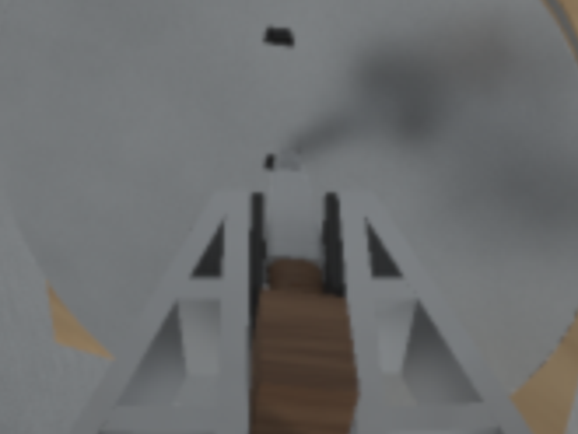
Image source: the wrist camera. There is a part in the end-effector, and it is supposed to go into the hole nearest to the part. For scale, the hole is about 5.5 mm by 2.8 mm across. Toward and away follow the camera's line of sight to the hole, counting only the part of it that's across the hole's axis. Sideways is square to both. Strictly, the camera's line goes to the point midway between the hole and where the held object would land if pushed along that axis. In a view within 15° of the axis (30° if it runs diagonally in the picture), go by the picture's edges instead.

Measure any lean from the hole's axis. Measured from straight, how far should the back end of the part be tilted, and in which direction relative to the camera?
14°, away from the camera
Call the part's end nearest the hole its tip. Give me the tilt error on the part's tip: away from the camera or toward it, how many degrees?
Away from the camera, 14°
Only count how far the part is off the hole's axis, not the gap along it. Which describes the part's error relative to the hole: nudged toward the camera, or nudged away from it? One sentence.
It's nudged toward the camera.
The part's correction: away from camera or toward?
Away from the camera.
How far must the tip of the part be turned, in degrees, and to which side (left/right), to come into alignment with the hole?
17 degrees, right
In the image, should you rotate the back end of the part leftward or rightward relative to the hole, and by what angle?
Leftward, 17°
